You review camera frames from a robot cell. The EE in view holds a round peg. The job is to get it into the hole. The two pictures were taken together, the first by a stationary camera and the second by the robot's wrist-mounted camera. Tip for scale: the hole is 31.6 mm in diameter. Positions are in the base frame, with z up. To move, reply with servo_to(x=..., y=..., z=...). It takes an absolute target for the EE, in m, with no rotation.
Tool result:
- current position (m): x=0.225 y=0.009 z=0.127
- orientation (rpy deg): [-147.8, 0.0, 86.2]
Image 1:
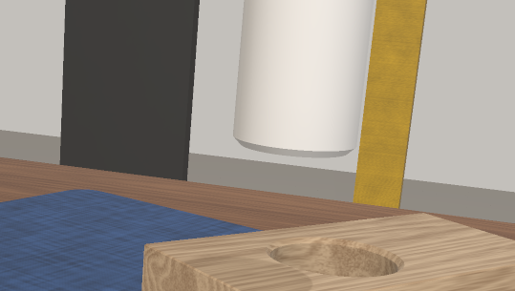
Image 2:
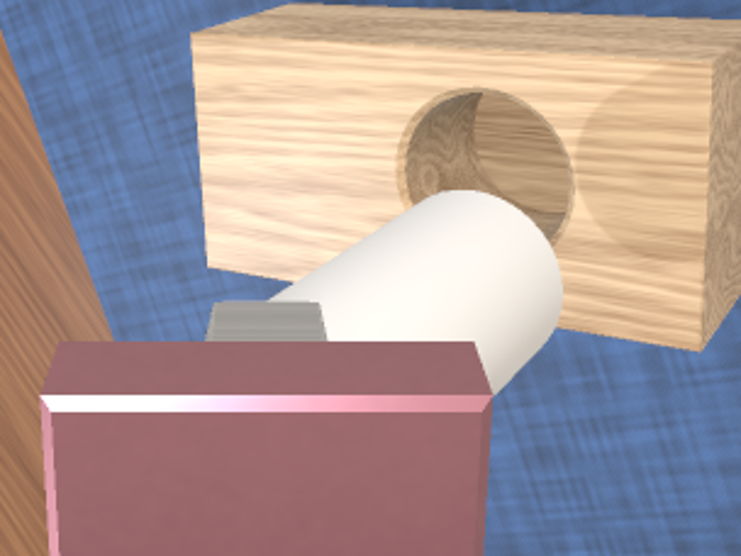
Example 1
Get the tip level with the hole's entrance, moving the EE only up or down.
servo_to(x=0.225, y=0.009, z=0.101)
